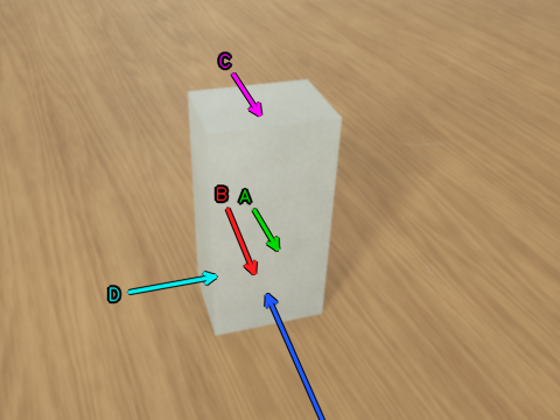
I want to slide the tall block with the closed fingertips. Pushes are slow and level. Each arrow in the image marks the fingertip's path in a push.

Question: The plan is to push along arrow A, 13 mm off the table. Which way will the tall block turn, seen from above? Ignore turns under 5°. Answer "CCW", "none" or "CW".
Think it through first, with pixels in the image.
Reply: The push goes from (254, 210) to (277, 248).
In the image, it goes mostly down.
The center of mass is at (260, 211). Projected to the push's height, it's at (259, 265).
The push's line passes right of the center of mass.
Pushing down, right of the center of mass, turns it clockwise.
Answer: CW
